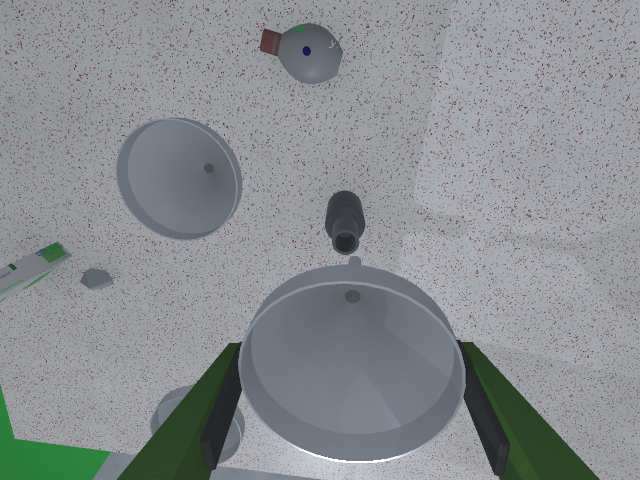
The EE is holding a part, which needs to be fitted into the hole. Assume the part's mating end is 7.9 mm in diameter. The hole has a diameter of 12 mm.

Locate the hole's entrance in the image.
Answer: (345, 242)
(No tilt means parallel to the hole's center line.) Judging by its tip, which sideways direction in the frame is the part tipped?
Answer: Right
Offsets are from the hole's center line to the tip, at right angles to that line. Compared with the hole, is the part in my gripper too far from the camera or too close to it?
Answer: It's too far from the camera.
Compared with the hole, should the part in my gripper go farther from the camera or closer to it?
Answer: It should go closer to the camera.
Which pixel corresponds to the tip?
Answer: (354, 261)
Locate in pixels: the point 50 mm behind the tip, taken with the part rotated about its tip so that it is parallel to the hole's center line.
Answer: (359, 316)
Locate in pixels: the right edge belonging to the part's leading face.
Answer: (361, 261)
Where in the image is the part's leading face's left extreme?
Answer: (348, 261)
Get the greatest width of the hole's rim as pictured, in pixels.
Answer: 21 px
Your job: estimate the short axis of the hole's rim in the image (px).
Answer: 20 px
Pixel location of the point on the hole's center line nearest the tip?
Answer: (346, 259)
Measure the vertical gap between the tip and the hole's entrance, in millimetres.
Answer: 24.2 mm
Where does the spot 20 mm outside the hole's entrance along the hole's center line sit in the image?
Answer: (346, 256)
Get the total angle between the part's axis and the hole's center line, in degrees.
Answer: 3.4°
